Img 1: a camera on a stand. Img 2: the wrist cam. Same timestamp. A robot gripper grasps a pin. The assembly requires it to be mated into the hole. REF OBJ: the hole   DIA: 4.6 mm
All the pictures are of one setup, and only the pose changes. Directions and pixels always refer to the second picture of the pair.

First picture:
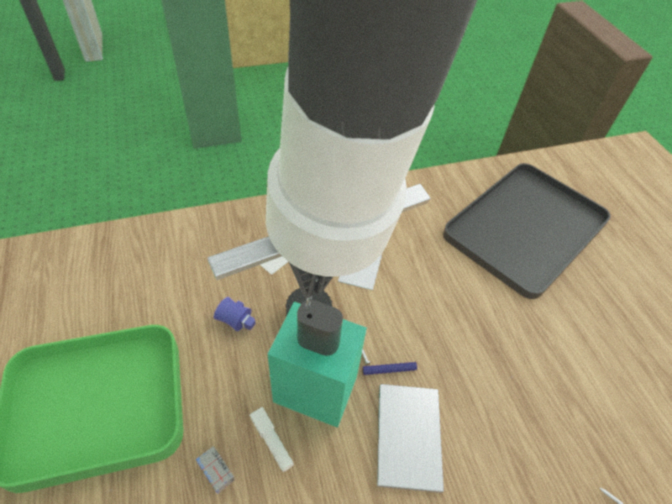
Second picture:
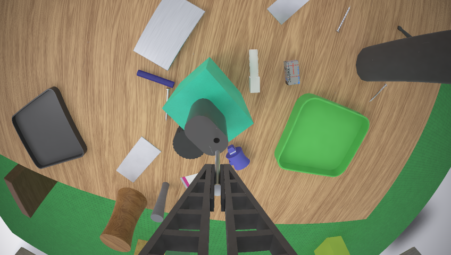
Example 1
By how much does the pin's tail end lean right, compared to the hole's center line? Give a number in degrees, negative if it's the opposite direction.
-1
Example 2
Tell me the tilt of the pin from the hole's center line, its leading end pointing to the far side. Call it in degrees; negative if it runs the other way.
10

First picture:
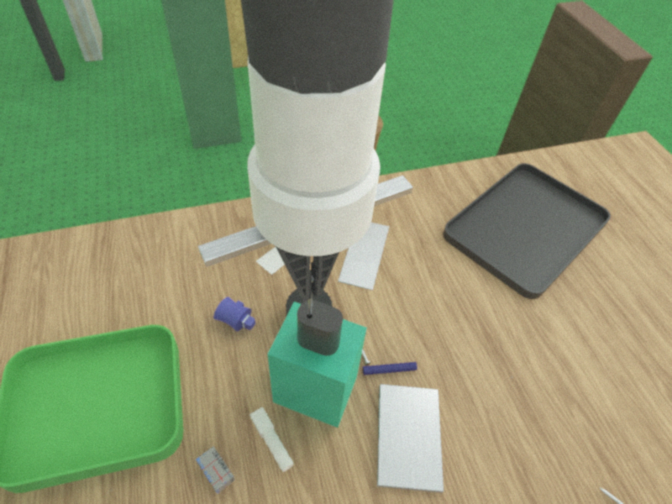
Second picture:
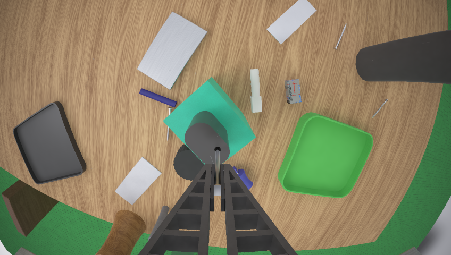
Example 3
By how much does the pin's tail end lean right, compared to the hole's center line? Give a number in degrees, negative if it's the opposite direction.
0
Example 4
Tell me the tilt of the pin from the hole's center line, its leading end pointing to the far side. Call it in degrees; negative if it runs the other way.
0

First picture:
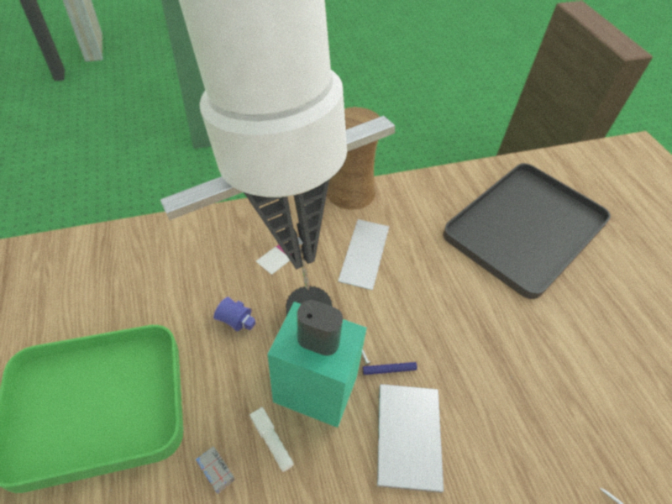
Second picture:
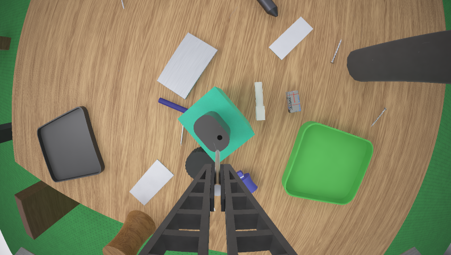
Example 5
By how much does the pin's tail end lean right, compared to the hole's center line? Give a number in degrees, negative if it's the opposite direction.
5
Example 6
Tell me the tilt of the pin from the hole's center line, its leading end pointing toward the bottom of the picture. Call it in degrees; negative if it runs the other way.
-7
